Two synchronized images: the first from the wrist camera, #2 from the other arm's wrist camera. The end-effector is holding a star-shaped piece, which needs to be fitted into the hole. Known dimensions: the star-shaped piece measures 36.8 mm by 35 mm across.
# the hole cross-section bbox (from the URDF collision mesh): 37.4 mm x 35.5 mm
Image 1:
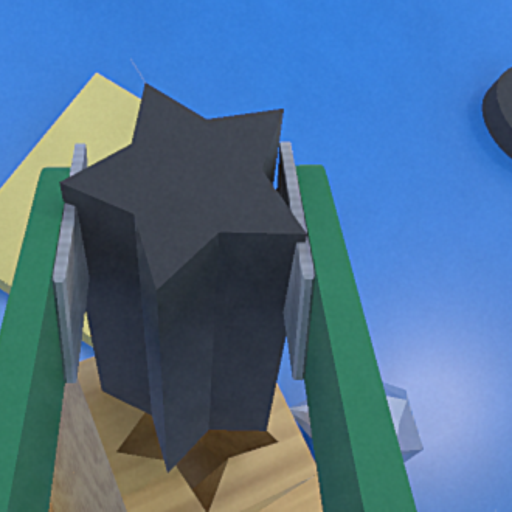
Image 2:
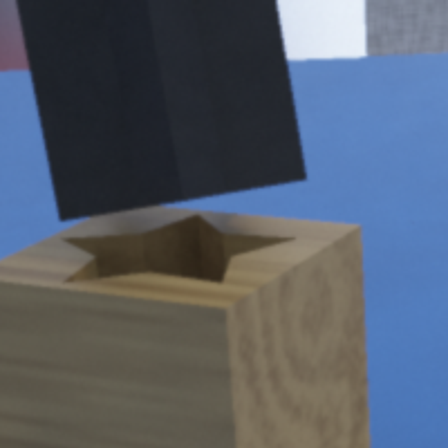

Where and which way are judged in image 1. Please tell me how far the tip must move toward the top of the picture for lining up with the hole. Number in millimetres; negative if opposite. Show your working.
Tip at (189, 384), hole at (196, 418)
Gap along the axis ≈ 5.7 mm
Pushed straight in, it lands at (183, 392)
Its miss has a component of 24.9 px toward the top of the picture
Scale that way ≈ 4.55 px/mm
Offset = 24.9 / 4.55 = 5.5 mm
So: -5.5
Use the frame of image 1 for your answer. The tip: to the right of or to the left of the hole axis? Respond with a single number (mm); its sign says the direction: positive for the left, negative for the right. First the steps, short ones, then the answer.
Tip at (189, 384), hole at (196, 418)
Gap along the axis ≈ 5.7 mm
Pushed straight in, it lands at (183, 392)
Its miss has a component of 13.7 px to the left
Scale that way ≈ 4.33 px/mm
Offset = 13.7 / 4.33 = 3.2 mm
So: 3.2
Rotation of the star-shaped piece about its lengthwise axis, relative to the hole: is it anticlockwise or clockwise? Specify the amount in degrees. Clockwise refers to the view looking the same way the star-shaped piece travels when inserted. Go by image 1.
clockwise, 21°
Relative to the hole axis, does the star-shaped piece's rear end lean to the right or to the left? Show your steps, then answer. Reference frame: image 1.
Tip at (189, 384)
50 mm back along its center line: (190, 276)
If it were straight, that would be at (264, 294)
The difference has a component of 71.1 px to the left
At about 5.47 px/mm, that's 71.1 / 5.47 = 13.0 mm
Its rear end leans asin(13.0 / 50) = 15° that way, so its tip points to the right
So: left
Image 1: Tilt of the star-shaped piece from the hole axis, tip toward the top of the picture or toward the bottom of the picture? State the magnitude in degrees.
down, 3°
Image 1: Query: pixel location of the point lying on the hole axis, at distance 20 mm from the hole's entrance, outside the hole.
(222, 390)
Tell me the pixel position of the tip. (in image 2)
(184, 200)
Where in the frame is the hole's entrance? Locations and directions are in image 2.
(168, 250)
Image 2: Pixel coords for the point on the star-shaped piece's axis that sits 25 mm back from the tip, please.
(152, 29)
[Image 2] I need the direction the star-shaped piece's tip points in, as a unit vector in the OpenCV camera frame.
[0.16, 0.96, 0.21]
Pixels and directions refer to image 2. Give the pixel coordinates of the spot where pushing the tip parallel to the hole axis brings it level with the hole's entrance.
(187, 238)
